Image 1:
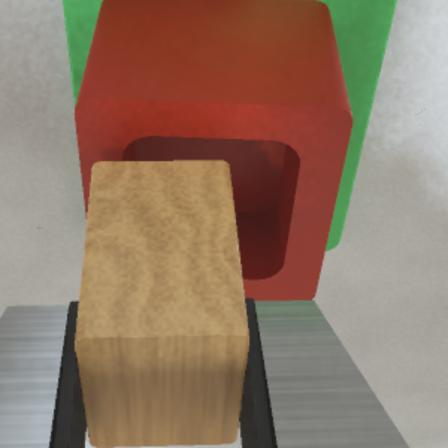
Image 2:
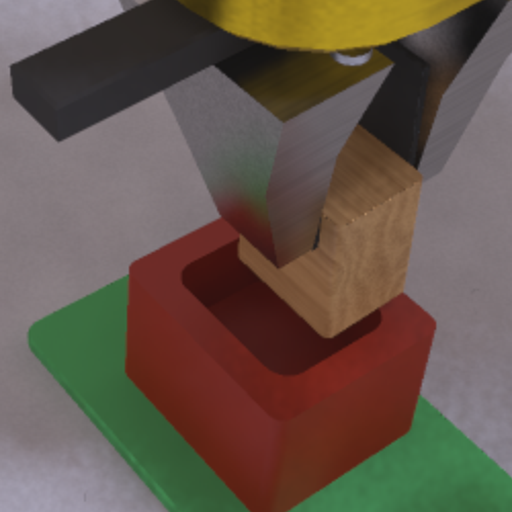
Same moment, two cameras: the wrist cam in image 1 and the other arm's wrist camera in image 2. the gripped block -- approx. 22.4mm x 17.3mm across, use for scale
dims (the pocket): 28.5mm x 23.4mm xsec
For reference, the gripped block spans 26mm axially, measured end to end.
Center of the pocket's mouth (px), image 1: (208, 214)
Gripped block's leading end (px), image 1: (161, 222)
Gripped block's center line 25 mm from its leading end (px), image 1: (163, 391)
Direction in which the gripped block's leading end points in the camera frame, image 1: [-0.04, -0.65, 0.76]
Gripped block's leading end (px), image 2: (320, 271)
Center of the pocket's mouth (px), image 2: (279, 295)
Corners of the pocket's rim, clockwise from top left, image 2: (170, 273), (277, 218), (392, 319), (283, 384)
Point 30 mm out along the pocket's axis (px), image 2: (299, 158)
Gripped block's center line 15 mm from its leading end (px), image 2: (326, 208)
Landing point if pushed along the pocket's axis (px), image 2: (317, 287)
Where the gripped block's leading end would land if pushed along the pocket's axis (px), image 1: (163, 202)

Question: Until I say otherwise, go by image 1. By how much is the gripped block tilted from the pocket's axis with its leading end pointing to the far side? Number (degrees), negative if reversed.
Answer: 1

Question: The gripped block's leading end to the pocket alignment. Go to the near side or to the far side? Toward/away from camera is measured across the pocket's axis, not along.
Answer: Far side

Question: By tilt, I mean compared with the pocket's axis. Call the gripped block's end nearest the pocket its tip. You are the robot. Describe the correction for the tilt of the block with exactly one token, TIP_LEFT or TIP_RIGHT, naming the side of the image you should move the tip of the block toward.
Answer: TIP_RIGHT

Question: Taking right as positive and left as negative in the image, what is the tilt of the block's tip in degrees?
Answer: -4°
